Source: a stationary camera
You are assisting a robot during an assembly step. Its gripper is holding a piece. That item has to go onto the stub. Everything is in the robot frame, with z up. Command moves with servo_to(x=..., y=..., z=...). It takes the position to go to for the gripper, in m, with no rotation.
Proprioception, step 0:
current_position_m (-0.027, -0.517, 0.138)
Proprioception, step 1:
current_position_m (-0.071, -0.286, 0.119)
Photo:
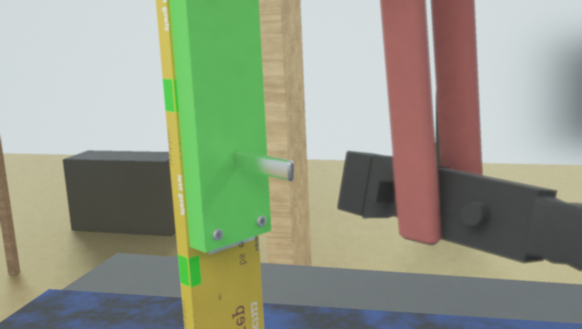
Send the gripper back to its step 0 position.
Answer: servo_to(x=-0.027, y=-0.517, z=0.138)
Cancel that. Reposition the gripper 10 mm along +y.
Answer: servo_to(x=-0.071, y=-0.276, z=0.119)
